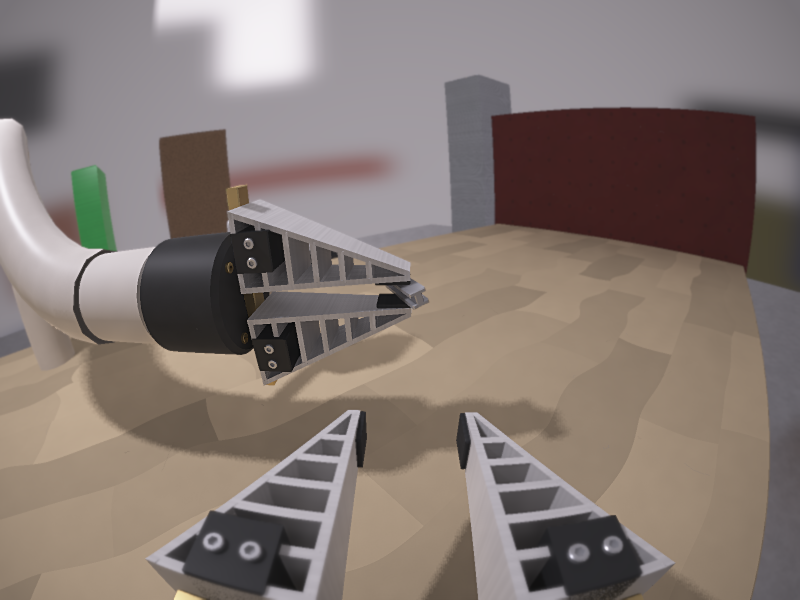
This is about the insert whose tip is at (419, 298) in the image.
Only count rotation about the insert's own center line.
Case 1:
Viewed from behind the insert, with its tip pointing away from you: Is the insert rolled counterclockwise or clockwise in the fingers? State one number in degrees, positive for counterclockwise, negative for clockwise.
-15

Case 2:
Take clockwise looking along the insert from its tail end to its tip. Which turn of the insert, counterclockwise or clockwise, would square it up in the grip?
Counterclockwise

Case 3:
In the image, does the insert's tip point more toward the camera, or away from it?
Toward

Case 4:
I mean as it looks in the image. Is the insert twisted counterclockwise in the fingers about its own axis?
Yes

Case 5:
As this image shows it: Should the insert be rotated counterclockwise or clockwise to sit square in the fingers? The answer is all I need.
Clockwise
